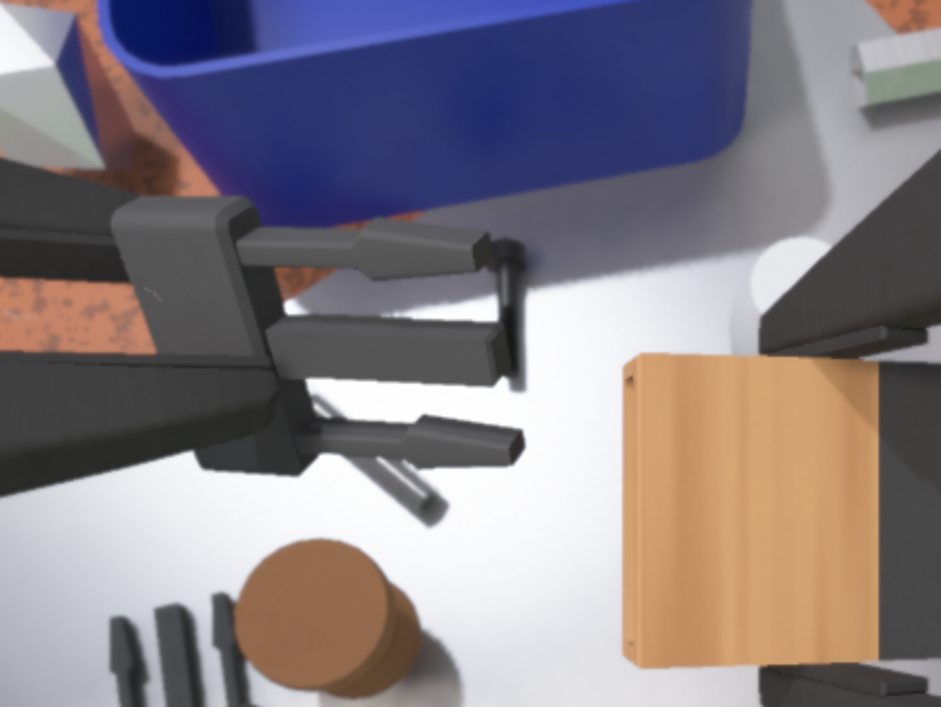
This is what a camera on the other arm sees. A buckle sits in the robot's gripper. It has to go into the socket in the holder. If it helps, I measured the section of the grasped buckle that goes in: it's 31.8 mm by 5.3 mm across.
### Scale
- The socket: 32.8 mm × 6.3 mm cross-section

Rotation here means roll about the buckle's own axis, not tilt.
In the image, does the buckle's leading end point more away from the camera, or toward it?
toward
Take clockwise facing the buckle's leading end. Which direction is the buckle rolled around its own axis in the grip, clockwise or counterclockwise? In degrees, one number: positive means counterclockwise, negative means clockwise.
-30
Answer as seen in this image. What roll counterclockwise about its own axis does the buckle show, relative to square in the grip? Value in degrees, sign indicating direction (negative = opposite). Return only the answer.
-30
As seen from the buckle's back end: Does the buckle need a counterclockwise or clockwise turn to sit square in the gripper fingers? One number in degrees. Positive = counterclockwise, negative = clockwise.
-30
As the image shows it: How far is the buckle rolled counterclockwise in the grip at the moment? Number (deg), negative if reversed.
-30
